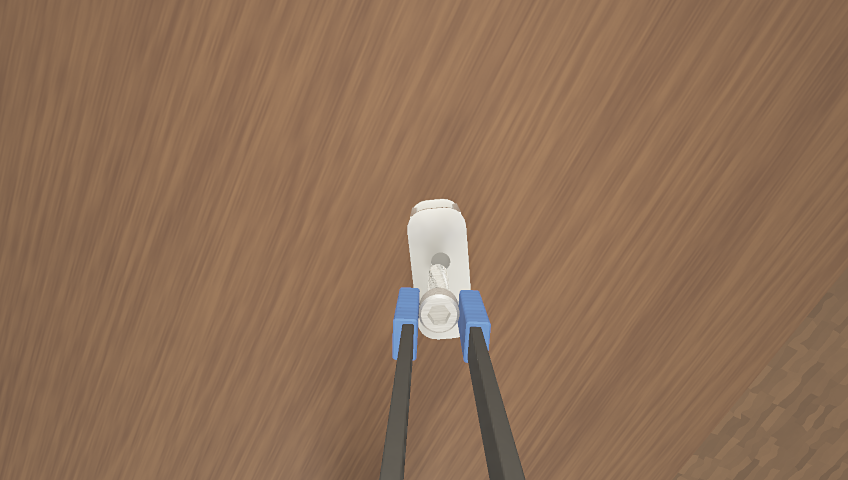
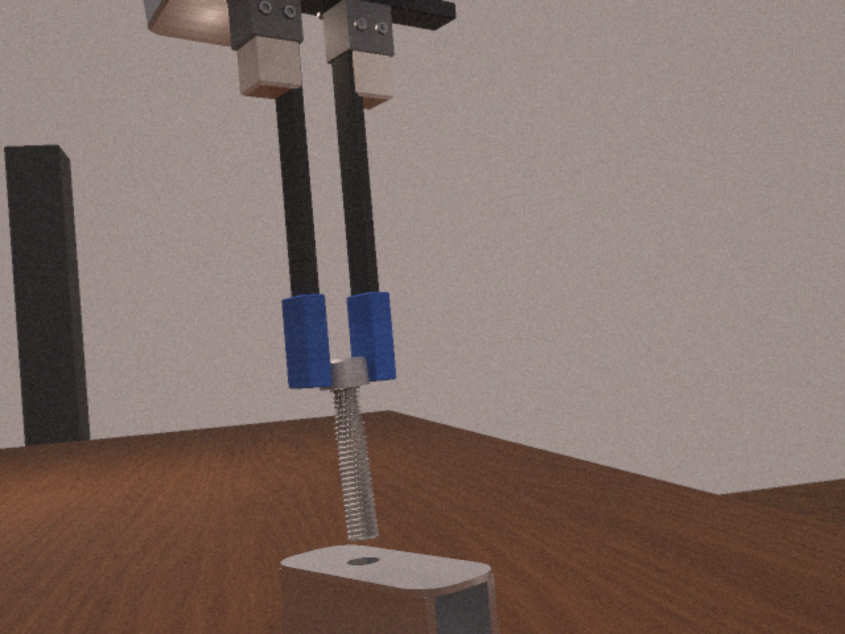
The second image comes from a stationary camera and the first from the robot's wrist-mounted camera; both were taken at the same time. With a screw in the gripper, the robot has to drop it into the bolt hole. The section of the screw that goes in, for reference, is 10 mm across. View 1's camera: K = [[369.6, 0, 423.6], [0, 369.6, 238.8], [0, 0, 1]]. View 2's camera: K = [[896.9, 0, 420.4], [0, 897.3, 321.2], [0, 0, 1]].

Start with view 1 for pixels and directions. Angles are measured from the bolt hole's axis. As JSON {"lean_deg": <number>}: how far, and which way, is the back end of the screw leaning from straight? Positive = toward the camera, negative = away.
{"lean_deg": 2.9}
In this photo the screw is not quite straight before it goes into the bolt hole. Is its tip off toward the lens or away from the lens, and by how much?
Away from the lens, 2.9°
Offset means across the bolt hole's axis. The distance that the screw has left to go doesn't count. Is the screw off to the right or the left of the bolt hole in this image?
The left
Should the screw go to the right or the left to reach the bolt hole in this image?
The right
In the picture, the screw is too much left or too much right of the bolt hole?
Too much left
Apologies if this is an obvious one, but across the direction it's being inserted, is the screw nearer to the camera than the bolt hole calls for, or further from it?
further
